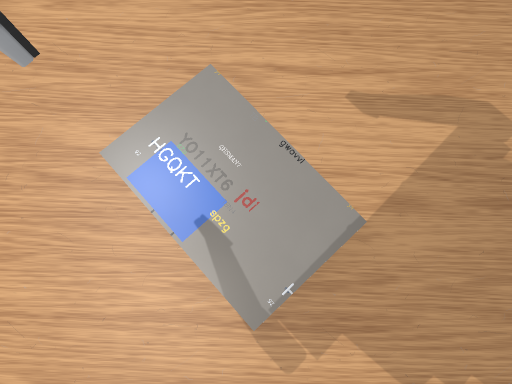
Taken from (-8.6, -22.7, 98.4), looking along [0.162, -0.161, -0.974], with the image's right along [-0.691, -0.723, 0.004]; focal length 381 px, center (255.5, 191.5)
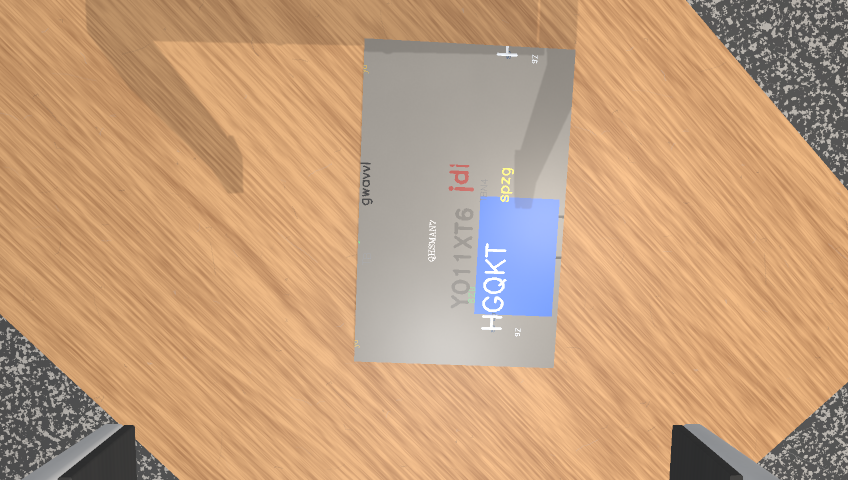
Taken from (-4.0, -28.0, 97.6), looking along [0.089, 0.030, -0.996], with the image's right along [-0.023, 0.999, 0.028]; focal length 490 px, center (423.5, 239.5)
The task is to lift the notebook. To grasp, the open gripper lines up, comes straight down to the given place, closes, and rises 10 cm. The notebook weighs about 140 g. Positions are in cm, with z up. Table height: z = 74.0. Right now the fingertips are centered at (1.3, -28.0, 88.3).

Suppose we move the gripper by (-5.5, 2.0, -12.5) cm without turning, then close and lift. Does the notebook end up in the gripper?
No

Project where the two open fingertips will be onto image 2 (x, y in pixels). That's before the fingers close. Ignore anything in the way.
(336, 188) and (575, 191)

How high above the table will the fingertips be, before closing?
1.8 cm

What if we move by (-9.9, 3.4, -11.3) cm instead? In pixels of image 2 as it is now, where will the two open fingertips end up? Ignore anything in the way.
(366, 80) and (621, 85)

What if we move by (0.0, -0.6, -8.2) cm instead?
(246, 339) and (537, 340)

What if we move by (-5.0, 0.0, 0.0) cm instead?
(129, 206) and (686, 213)

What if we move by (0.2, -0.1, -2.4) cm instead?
(186, 413) and (614, 413)

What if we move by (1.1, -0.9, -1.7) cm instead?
(139, 462) and (589, 461)

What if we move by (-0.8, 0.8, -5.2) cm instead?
(258, 341) and (605, 342)
